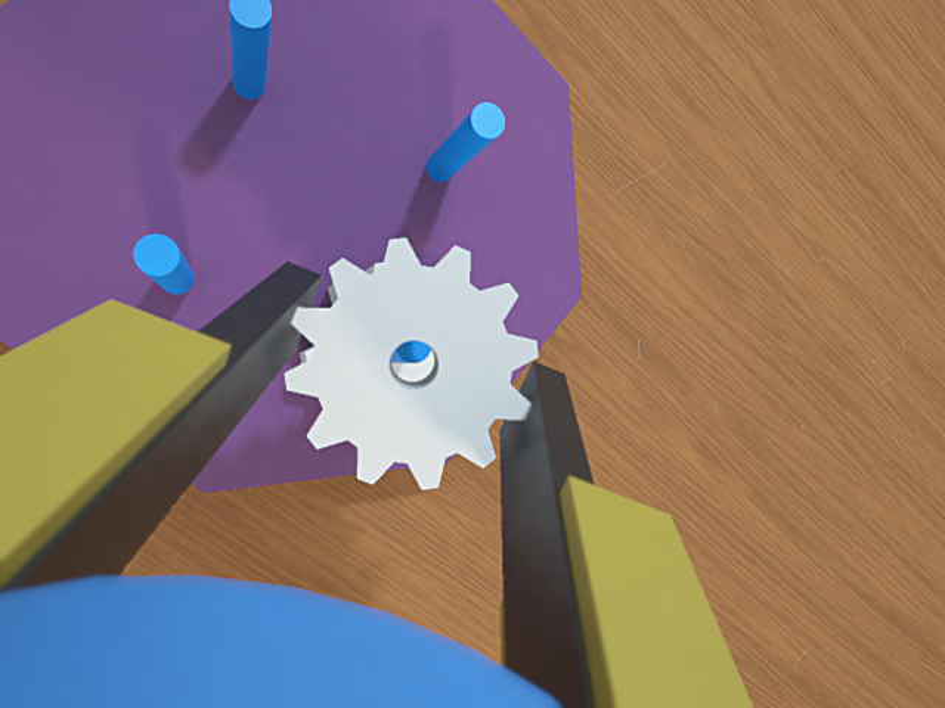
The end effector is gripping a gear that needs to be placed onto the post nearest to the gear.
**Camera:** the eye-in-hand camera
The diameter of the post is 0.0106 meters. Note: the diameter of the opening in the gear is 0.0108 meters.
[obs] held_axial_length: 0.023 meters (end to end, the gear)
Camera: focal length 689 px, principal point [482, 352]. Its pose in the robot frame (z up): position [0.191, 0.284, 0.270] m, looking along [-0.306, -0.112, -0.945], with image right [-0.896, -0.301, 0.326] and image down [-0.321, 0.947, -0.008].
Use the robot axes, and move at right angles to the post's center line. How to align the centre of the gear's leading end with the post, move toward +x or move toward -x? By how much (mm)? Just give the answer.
4.1 mm -x

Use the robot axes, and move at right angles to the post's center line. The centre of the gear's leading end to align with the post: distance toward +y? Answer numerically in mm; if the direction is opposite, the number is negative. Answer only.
-5.8
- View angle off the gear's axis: 3°

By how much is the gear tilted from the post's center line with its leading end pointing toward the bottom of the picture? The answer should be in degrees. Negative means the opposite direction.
-3

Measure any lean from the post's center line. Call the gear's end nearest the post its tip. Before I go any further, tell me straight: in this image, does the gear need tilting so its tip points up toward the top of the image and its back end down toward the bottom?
No
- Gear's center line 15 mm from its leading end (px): [413, 363]

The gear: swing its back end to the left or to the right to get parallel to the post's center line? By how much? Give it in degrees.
12° right

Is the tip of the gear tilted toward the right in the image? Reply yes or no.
yes
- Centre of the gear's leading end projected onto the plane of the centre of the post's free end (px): [393, 359]

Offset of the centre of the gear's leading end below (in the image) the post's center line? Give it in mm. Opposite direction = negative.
4.2

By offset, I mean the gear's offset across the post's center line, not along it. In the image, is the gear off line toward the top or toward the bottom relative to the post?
Toward the bottom

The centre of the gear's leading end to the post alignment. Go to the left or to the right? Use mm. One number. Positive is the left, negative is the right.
-5.8

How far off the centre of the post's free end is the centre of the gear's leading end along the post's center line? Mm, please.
Can't tell exactly from nearly end-on: about 16 to 37 mm. A look from the side would help.

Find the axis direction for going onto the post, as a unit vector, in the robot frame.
[0.00, 0.00, -1.00]
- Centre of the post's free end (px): [414, 345]

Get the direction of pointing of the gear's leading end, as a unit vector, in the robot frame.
[-0.19, -0.11, -0.98]
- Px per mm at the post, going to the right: 3.4
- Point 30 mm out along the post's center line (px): [442, 342]
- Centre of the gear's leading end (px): [412, 359]
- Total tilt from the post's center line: 13°
